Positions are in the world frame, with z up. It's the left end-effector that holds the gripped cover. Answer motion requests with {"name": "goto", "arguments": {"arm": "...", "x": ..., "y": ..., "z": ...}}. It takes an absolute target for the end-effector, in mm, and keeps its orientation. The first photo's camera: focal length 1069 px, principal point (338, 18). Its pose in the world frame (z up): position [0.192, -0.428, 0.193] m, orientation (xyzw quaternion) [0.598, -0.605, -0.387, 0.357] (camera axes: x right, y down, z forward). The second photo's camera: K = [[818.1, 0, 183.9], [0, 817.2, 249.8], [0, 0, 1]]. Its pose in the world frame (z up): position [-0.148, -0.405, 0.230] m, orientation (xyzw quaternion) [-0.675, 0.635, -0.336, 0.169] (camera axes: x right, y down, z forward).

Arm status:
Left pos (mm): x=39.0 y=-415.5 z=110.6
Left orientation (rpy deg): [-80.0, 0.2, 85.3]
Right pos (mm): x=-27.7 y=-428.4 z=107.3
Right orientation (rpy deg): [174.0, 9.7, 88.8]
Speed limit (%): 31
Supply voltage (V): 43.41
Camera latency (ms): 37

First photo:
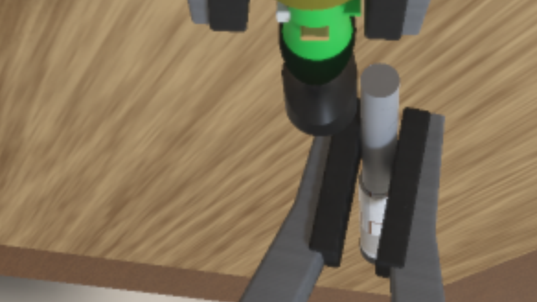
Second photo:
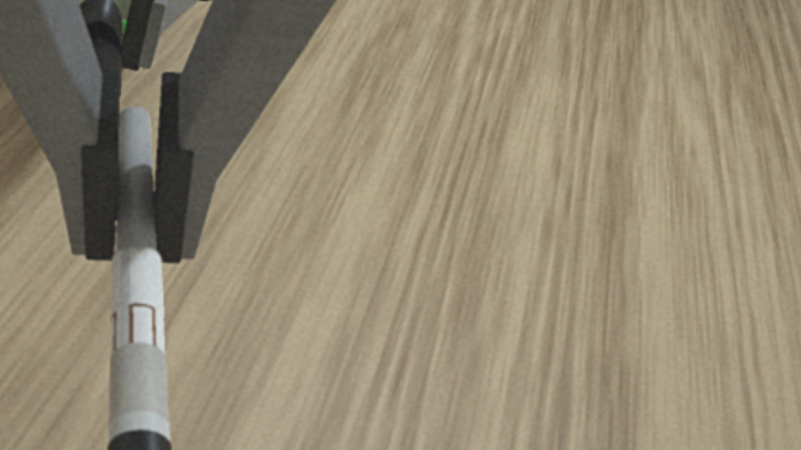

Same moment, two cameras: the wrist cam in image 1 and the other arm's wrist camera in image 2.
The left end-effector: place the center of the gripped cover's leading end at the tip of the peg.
{"name": "goto", "arguments": {"arm": "left", "x": 38.2, "y": -426.6, "z": 104.9}}
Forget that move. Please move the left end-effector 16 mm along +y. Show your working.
Now at x=39.0 y=-415.5 z=110.6
Move by x=0.0 y=16.0 z=0.0
x: 39.0 + 0.0 = 39.0
y: -415.5 + 16.0 = -399.5
z: 110.6 + 0.0 = 110.6
Final answer: {"name": "goto", "arguments": {"arm": "left", "x": 39.0, "y": -399.5, "z": 110.6}}
